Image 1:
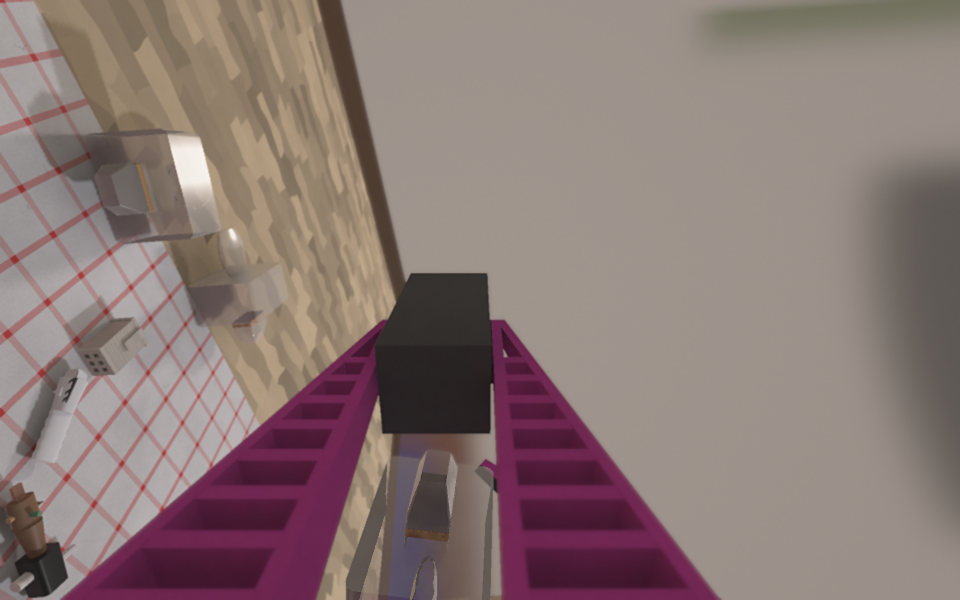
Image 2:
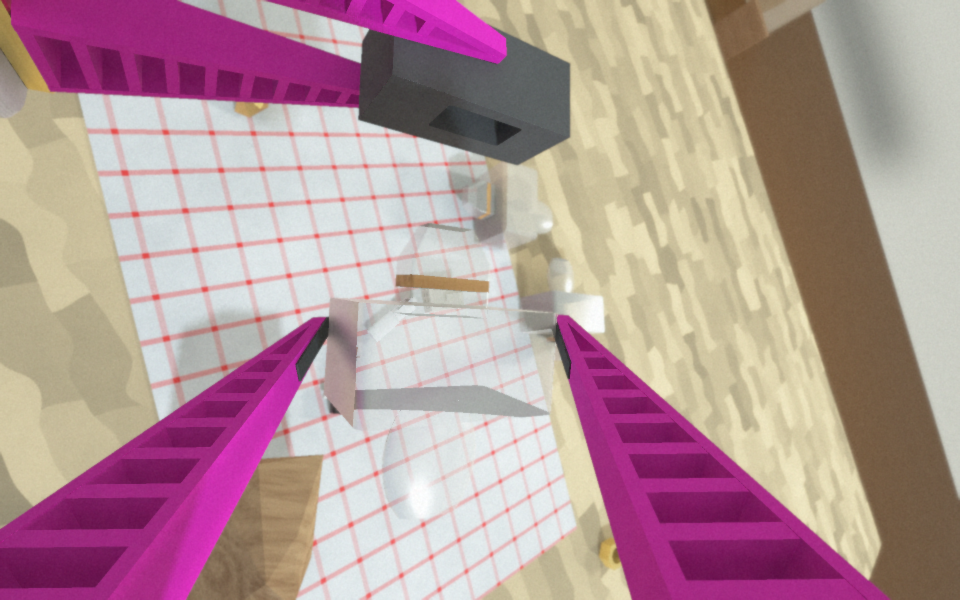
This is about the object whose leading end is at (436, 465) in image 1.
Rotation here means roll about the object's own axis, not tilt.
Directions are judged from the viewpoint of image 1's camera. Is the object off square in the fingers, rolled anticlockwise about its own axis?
yes

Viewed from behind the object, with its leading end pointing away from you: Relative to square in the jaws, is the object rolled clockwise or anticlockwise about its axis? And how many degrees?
29.2 degrees clockwise

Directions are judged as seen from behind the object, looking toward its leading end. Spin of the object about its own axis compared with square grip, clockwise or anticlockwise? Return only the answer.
clockwise
